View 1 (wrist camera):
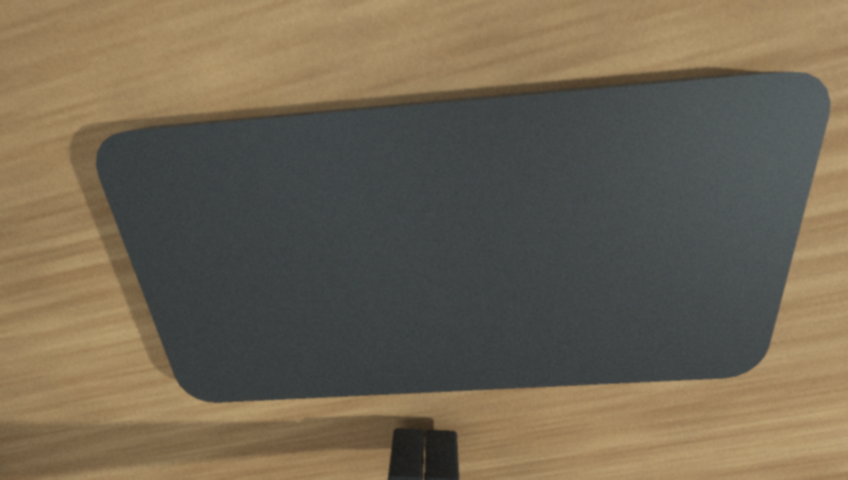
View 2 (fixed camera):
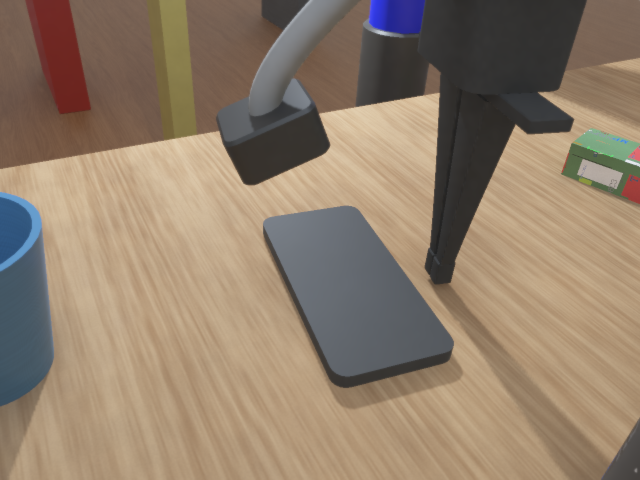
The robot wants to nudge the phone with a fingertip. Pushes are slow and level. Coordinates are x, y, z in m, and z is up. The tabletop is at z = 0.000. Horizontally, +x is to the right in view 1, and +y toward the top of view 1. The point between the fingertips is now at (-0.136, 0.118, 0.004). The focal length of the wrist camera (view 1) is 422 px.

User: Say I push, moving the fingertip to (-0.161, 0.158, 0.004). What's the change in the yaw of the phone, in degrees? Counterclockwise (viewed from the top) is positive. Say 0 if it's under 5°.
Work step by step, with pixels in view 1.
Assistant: The push goes from (424, 443) to (315, 310).
In view 1, it goes mostly up.
The center of mass is at (452, 258).
The push's line passes left of the center of mass.
Pushing up, left of the center of mass, turns it clockwise.
Answer: -22
